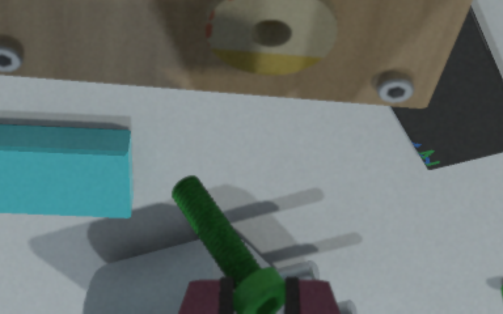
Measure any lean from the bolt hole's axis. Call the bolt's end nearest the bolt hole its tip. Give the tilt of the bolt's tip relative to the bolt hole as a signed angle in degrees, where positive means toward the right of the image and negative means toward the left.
-33°
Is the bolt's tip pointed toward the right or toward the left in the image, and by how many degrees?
Toward the left, 33°
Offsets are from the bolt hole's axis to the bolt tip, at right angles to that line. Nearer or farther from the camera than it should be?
farther
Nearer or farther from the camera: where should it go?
nearer
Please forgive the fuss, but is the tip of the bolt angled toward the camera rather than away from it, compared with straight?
No
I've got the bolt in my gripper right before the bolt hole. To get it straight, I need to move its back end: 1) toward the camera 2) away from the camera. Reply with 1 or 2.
2
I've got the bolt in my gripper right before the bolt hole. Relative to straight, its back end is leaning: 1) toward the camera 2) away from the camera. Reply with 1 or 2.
1
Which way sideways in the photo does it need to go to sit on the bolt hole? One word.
right
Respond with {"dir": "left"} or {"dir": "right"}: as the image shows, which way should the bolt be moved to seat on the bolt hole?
{"dir": "right"}
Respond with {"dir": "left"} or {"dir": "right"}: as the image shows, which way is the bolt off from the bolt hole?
{"dir": "left"}
